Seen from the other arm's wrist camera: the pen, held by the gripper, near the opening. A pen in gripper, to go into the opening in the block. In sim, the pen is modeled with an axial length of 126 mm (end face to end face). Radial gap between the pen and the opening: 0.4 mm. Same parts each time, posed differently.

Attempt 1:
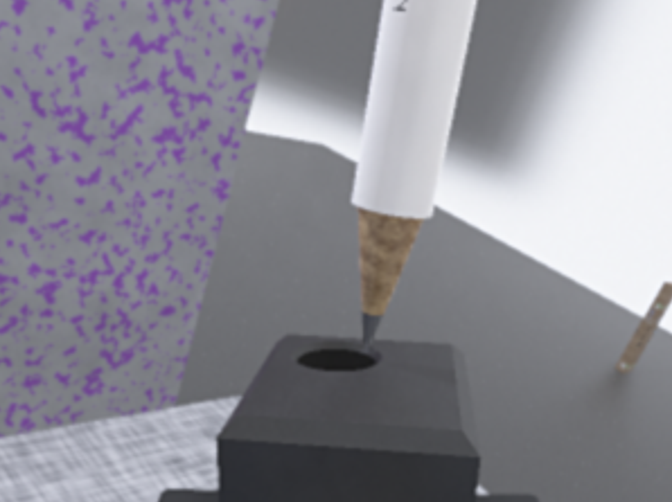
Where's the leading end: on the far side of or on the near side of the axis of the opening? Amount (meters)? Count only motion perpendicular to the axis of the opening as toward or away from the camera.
0.0013 m to the near side

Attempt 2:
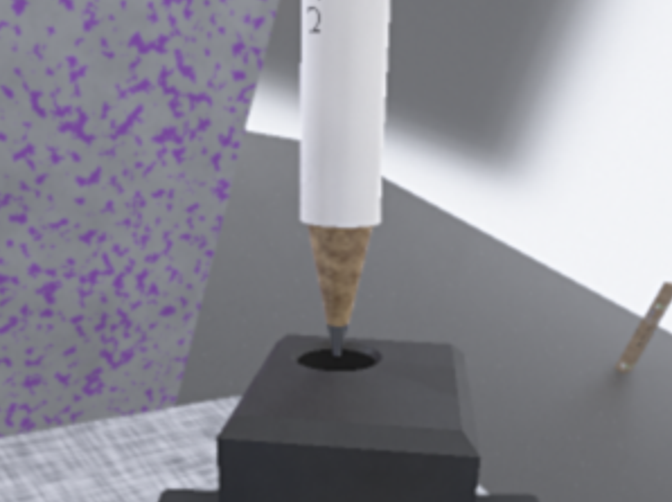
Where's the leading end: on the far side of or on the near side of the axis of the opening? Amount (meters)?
0.0000 m

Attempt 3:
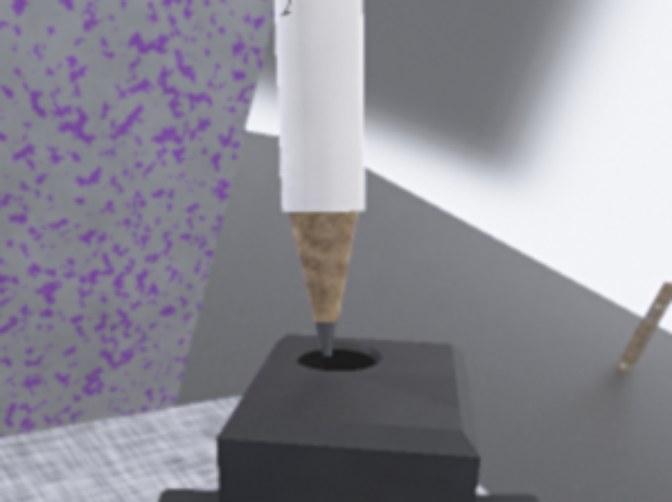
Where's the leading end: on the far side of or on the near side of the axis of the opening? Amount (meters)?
0.0050 m to the near side

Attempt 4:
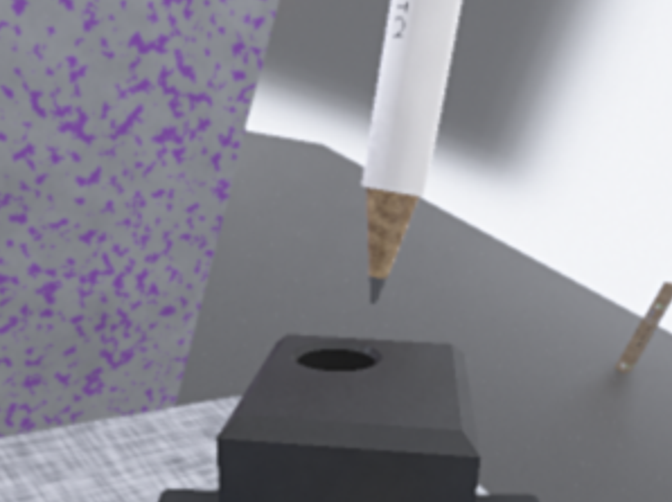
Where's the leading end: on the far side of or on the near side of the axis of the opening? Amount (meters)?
0.0202 m to the far side

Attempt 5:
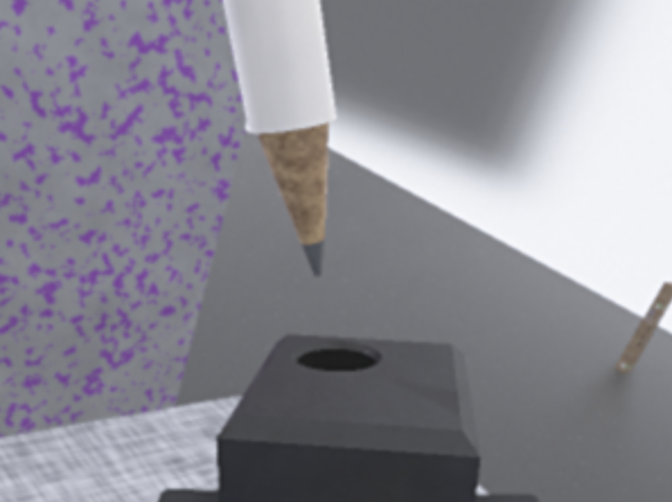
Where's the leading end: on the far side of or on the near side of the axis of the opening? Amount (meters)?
0.0036 m to the near side

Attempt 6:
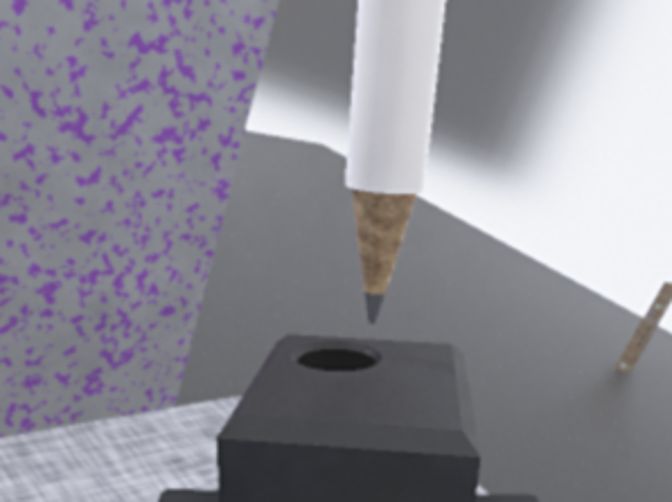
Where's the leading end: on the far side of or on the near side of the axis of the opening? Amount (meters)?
0.0021 m to the far side

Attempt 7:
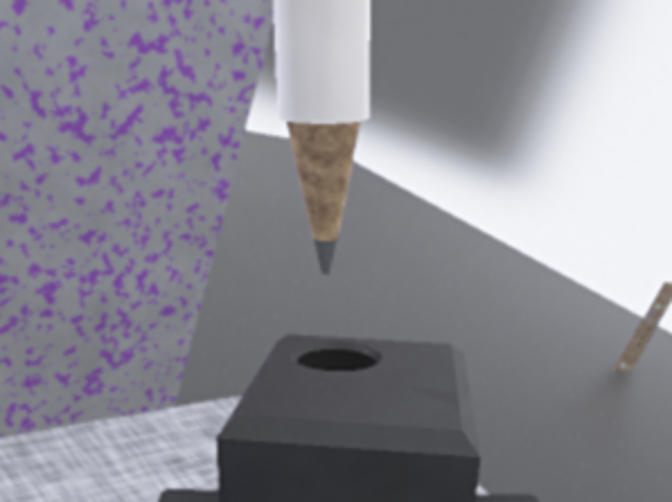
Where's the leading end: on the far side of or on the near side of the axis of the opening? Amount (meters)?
0.0051 m to the near side

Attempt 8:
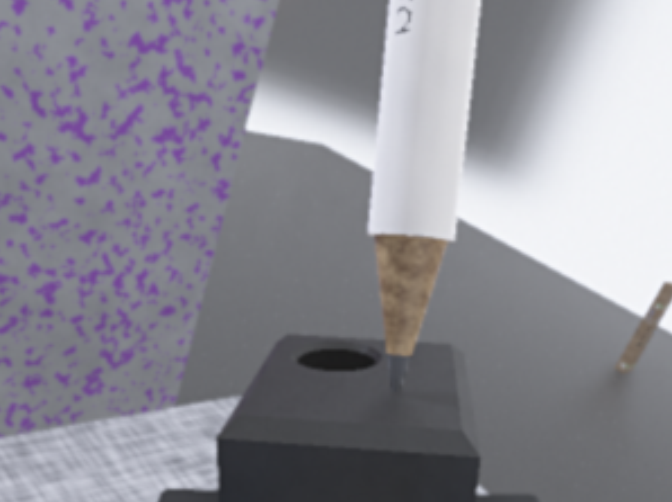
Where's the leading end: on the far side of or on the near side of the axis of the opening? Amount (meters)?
0.0124 m to the near side
